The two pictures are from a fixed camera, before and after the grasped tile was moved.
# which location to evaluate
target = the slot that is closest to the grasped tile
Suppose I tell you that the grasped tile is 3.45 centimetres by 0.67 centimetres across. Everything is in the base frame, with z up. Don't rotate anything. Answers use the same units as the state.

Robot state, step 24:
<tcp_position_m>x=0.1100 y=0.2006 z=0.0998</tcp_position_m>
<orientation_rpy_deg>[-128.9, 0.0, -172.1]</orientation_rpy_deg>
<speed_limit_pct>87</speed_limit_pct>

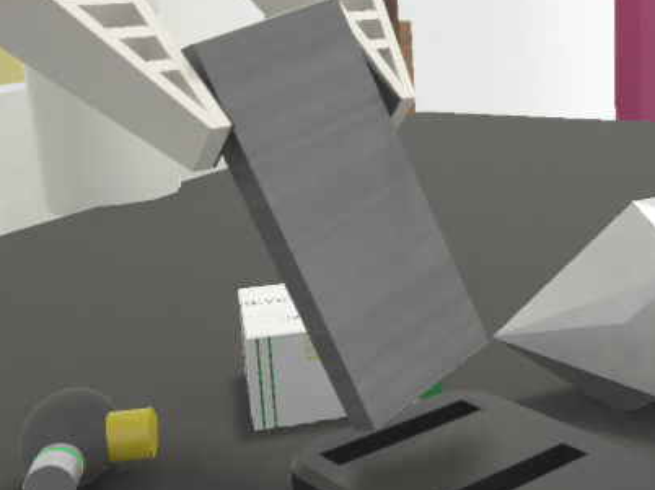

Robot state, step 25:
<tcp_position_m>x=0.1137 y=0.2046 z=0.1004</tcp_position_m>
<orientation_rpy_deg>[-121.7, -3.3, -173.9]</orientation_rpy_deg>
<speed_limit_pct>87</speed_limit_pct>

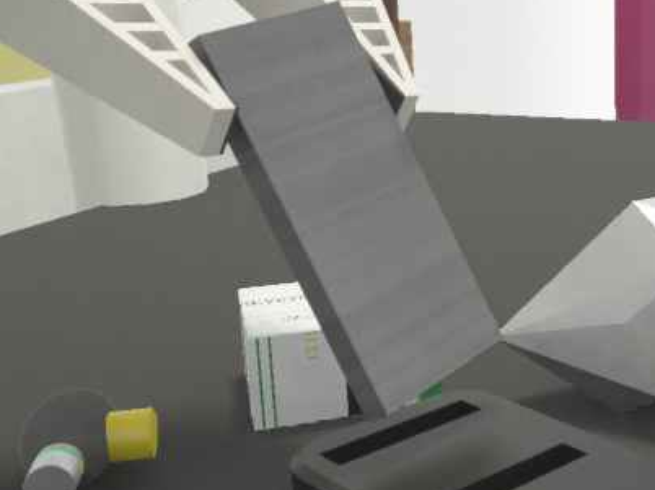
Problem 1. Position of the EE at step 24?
x=0.1100 y=0.2006 z=0.0998
